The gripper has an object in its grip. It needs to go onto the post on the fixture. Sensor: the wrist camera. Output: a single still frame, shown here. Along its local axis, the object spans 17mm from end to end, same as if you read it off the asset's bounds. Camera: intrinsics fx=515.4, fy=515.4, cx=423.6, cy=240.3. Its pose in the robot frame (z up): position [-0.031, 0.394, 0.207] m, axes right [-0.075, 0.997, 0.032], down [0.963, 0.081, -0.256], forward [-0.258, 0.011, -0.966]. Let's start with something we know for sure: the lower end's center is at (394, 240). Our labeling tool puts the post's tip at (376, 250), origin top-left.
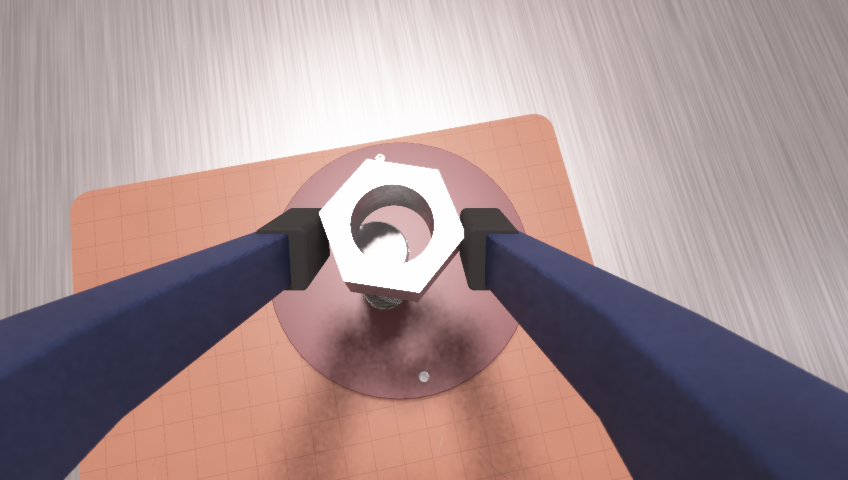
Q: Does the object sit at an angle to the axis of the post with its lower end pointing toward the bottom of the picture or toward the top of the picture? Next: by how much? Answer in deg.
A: 0°
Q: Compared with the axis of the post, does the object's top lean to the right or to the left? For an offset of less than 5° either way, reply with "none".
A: none
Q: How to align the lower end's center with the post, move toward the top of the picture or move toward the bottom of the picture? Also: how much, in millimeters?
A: 0 mm
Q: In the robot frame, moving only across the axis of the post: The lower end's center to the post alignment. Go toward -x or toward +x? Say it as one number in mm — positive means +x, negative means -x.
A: +1
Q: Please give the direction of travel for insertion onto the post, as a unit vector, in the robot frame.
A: [0.00, 0.00, -1.00]
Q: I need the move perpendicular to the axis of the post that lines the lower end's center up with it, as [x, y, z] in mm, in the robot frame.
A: [0.5, -5.5, 0.0]
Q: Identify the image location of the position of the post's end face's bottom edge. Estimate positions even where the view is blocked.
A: (375, 280)
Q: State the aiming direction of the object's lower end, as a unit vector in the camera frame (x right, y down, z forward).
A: [-0.03, 0.25, 0.97]
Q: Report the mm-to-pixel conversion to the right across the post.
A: 3.3
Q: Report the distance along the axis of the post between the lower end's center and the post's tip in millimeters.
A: Unclear when looking along the axis: probably 5 to 21 mm. A side view would help.
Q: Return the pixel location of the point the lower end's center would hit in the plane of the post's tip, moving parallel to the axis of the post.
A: (394, 250)
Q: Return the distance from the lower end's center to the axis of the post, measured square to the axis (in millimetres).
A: 6
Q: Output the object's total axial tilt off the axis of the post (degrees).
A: 0
